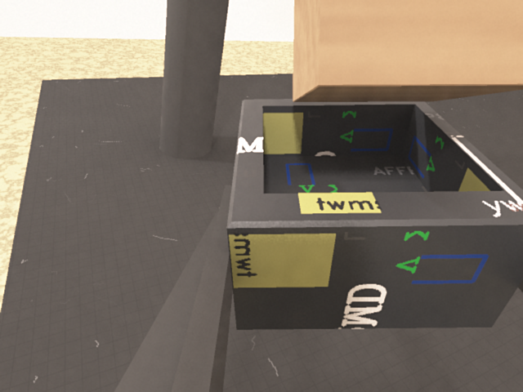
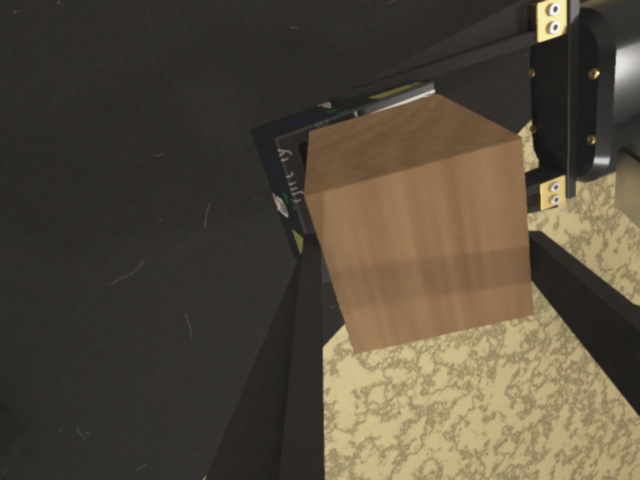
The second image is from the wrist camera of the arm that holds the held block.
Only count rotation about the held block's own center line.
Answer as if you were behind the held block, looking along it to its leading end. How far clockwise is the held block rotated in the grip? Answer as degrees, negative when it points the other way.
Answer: -15.3
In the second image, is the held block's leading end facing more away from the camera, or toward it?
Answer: away
